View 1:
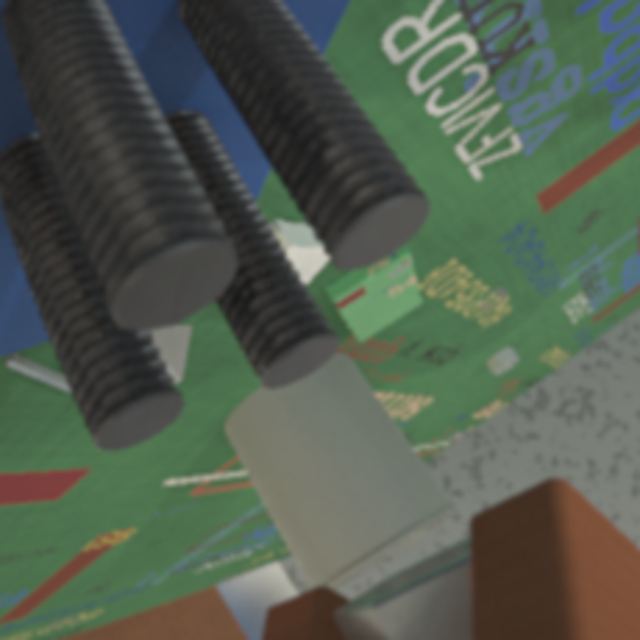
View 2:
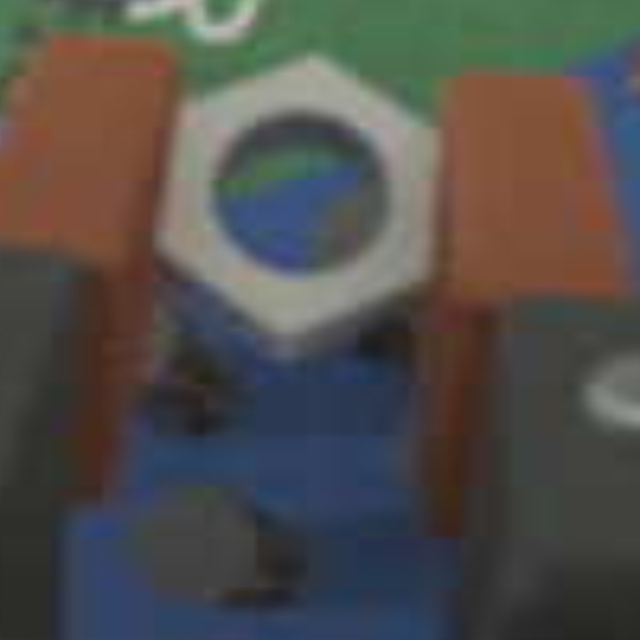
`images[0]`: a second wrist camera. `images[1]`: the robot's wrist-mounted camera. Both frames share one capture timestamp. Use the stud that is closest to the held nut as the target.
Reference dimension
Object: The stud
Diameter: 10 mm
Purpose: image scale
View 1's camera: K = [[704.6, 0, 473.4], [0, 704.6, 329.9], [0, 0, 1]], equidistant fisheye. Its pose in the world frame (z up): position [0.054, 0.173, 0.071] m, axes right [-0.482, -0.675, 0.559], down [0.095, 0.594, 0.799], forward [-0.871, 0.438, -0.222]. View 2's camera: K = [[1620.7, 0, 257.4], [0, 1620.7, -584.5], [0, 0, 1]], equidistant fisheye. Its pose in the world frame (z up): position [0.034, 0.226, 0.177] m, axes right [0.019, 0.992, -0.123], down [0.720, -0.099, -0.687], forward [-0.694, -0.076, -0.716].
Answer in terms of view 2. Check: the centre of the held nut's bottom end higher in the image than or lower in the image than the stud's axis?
lower
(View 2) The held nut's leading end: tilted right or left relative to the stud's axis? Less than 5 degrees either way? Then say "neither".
left
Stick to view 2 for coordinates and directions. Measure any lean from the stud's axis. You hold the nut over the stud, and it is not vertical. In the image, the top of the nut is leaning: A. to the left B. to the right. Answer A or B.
B
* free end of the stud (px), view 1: (302, 364)
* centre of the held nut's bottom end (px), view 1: (422, 568)
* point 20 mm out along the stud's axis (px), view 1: (405, 527)
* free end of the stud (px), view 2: (370, 237)
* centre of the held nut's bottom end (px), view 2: (296, 228)
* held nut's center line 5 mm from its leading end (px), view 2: (299, 207)
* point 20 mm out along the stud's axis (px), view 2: (352, 166)
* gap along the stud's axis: 24.2 mm
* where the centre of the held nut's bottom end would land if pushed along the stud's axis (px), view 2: (328, 304)
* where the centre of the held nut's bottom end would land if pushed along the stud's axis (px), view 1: (284, 350)
